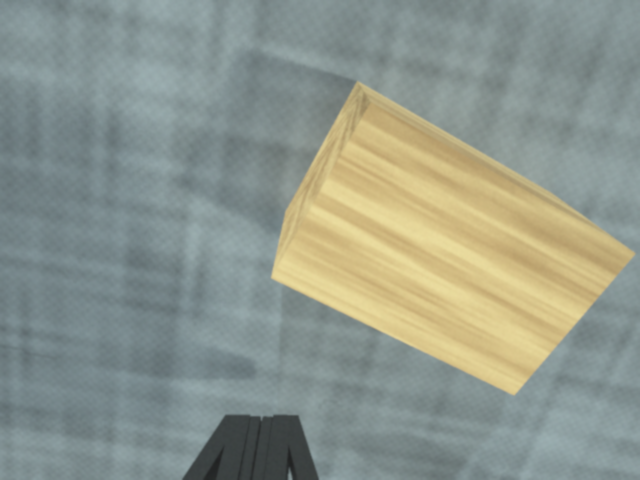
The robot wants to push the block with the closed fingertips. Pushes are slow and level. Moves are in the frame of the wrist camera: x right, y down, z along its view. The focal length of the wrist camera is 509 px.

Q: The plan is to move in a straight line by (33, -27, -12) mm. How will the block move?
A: It slides, and turns counterclockwise by about 30° (seen from above).
